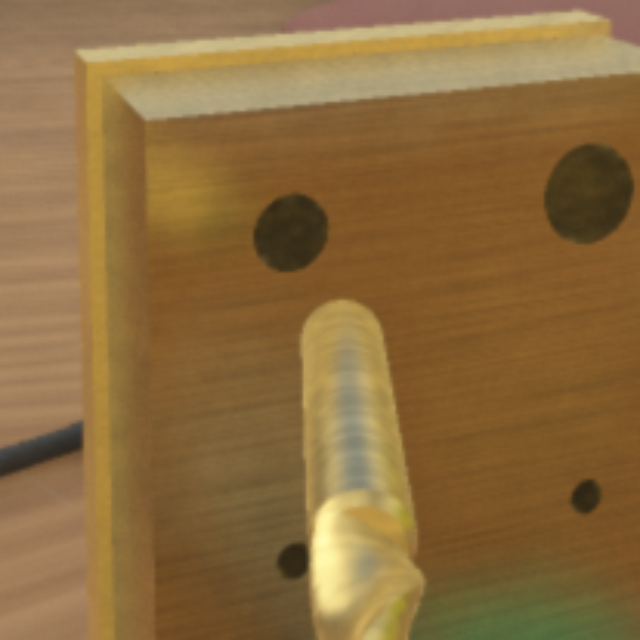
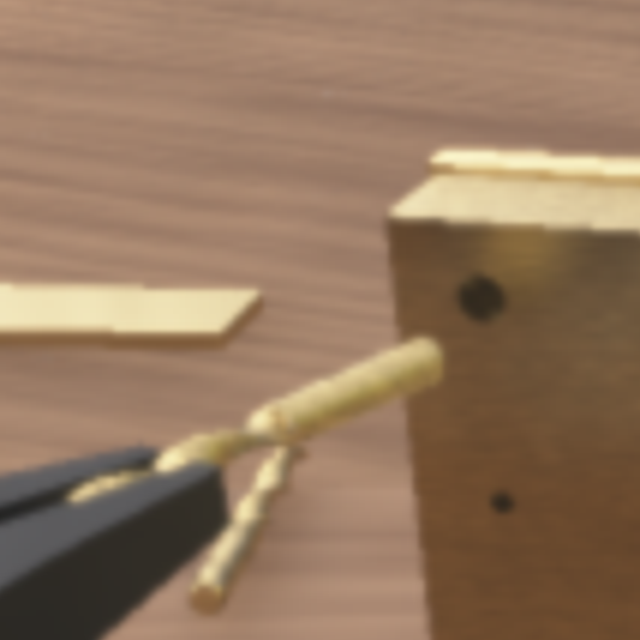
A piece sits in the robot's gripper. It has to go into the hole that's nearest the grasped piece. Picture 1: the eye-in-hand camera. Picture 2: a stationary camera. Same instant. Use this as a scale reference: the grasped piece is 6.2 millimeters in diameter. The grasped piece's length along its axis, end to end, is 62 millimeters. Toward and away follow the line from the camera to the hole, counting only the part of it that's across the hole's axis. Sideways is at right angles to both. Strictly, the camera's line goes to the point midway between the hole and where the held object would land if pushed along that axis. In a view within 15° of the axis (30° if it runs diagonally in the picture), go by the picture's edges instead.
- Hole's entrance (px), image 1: [291, 233]

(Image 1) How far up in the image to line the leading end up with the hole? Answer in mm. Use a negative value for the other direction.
3.2

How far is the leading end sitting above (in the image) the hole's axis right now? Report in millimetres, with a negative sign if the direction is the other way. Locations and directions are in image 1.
-3.2
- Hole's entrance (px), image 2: [481, 298]
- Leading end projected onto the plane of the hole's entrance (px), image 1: [278, 270]

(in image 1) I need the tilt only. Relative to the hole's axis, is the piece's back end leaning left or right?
Left

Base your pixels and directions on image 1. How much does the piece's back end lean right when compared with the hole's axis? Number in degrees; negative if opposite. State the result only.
-20
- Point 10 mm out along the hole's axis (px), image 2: [450, 324]
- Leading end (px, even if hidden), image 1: [341, 335]
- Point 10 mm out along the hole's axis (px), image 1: [334, 273]
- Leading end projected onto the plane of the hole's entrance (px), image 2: [474, 320]
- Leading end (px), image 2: [430, 358]
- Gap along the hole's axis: 14.5 mm
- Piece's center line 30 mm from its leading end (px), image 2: [261, 434]
